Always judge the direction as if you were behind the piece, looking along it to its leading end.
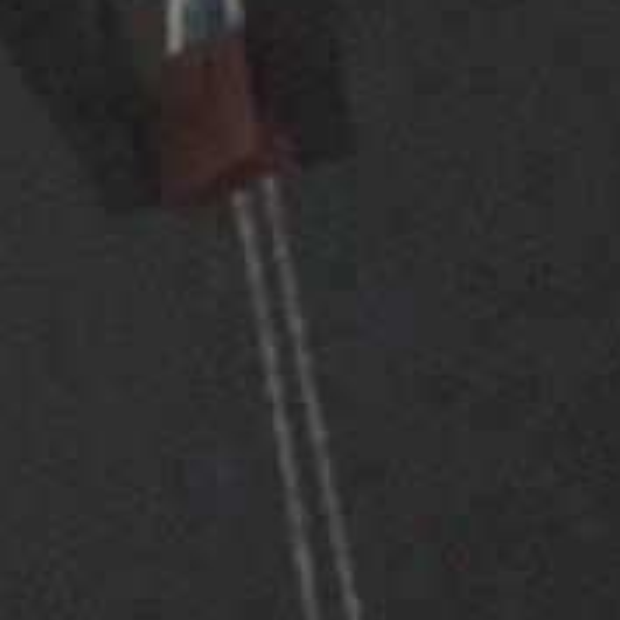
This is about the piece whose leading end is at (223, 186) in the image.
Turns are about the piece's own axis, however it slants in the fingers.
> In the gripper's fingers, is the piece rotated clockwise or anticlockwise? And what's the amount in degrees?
29 degrees clockwise
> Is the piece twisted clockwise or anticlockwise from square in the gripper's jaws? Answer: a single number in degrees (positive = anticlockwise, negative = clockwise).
-29
